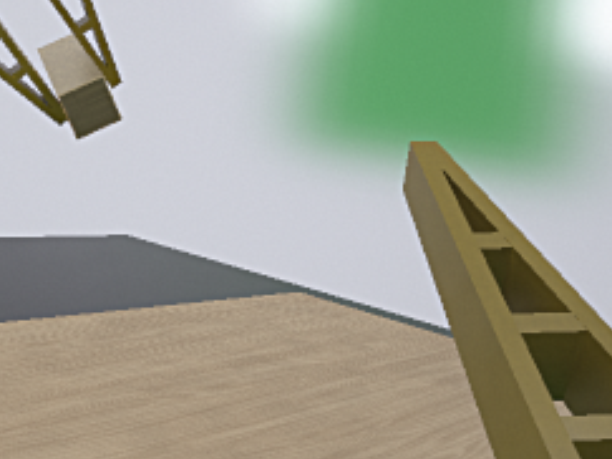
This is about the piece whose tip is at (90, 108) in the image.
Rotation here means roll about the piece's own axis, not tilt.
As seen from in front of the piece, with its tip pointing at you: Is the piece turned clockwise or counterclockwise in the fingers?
Clockwise
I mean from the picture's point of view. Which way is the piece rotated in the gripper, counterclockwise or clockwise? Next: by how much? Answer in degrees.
11° clockwise
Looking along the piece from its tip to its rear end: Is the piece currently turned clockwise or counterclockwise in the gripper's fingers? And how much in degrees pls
11° clockwise
